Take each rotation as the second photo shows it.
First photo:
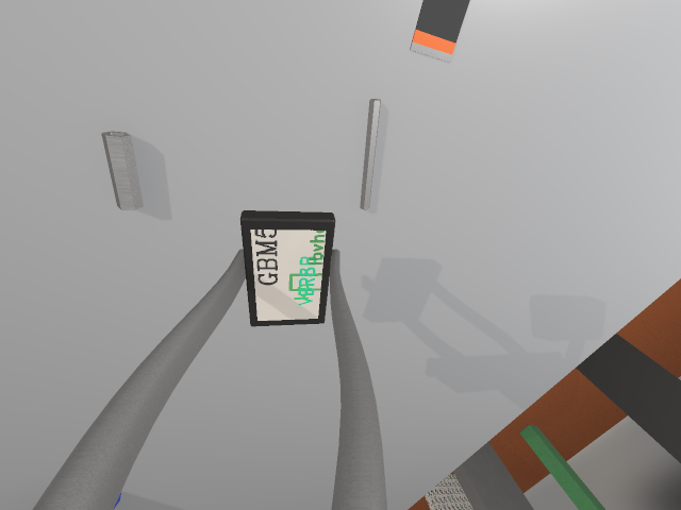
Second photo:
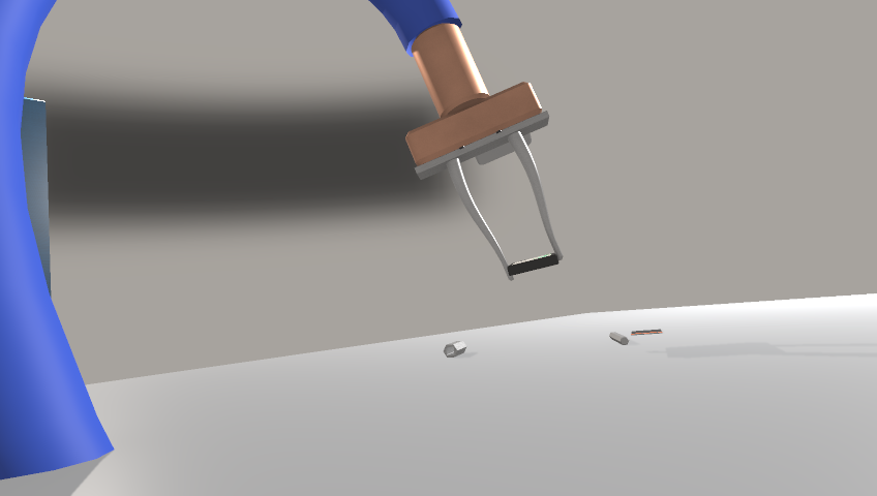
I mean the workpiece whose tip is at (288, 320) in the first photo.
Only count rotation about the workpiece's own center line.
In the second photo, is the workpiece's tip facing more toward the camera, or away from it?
toward
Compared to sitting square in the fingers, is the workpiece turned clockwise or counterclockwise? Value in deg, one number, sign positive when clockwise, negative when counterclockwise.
9
